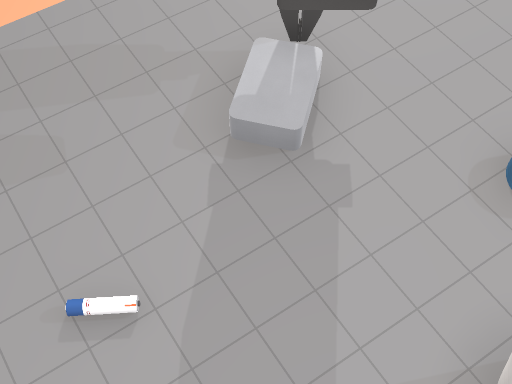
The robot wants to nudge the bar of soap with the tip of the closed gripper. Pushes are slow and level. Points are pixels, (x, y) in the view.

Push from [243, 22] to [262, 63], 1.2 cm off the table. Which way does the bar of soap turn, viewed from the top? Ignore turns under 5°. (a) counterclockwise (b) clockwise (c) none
c
